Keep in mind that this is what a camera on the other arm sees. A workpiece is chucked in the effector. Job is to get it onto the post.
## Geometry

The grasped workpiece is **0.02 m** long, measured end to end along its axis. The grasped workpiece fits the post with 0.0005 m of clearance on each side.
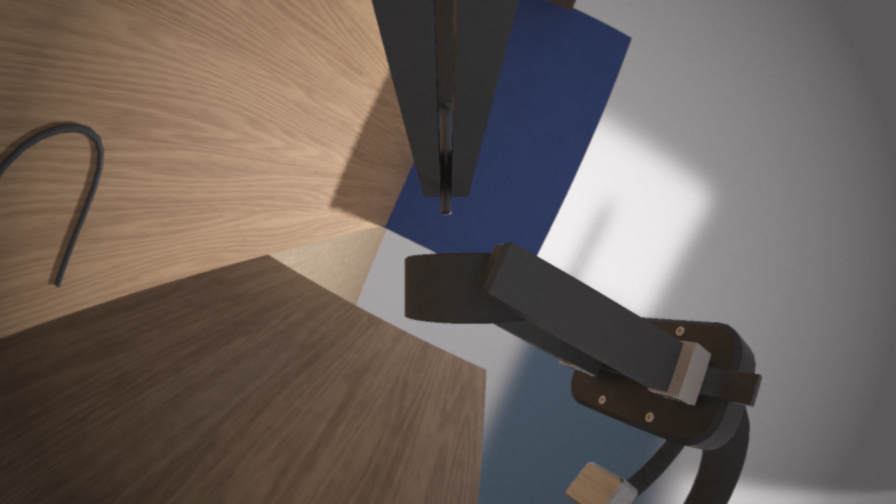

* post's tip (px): [445, 214]
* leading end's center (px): [470, 257]
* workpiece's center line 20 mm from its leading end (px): [470, 314]
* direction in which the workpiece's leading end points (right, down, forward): [0.00, -1.00, 0.08]
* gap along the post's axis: 16 mm
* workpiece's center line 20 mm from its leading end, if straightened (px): [471, 314]
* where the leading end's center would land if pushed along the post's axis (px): [470, 213]
